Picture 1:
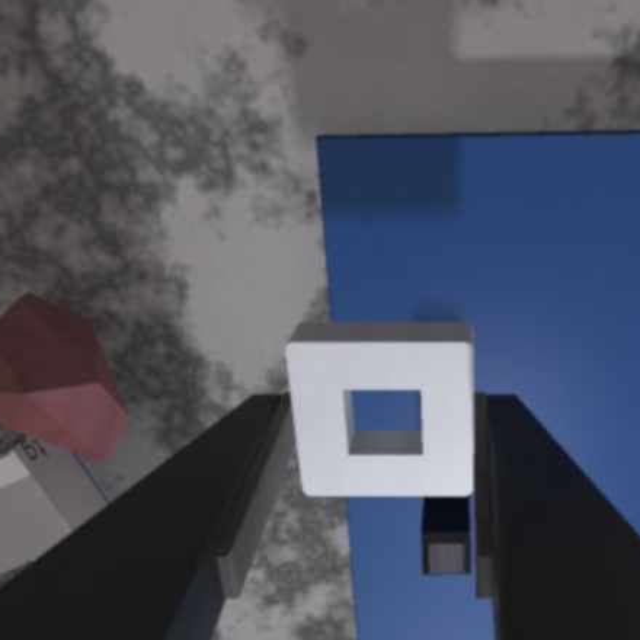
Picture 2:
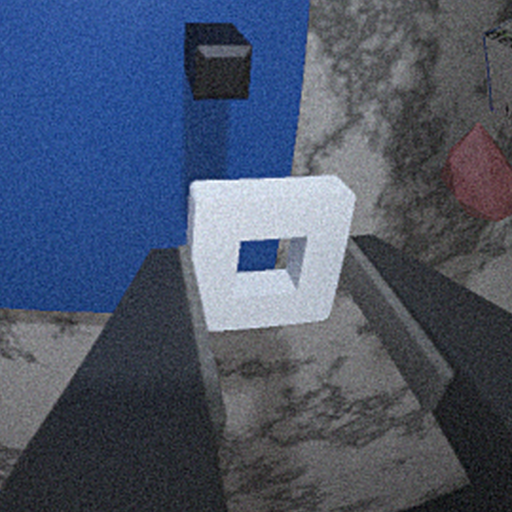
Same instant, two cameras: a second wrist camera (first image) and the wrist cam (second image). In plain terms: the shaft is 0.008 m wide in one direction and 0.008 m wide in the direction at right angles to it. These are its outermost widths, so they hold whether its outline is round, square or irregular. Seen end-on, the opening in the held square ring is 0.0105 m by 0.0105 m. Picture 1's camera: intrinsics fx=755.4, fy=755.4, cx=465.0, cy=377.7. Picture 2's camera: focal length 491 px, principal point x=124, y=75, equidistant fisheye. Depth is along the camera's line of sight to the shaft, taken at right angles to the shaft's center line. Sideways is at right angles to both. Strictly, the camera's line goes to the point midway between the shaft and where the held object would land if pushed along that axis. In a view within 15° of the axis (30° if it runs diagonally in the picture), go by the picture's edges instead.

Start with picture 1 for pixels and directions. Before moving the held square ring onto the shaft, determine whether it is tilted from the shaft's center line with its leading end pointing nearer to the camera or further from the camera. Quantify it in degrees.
nearer, 7°
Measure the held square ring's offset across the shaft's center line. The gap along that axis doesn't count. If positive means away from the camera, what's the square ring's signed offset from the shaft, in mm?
-27.3 mm
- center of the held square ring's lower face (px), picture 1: x=388, y=399
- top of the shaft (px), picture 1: x=446, y=558
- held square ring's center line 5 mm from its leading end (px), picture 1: x=385, y=417
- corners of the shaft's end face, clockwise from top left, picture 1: x=428, y=544, x=463, y=543, x=463, y=572, x=429, y=573
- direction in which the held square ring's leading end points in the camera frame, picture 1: [0.00, -0.47, 0.88]
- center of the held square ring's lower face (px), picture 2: x=259, y=245
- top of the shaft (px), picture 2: x=224, y=76
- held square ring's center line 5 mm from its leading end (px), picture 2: x=267, y=261
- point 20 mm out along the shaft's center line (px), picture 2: x=259, y=140
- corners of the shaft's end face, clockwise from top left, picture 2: x=206, y=57, x=245, y=57, x=242, y=94, x=204, y=94
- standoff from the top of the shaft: 1.7 mm
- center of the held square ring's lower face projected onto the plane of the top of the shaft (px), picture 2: x=257, y=239
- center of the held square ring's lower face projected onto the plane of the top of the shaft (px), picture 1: x=389, y=394
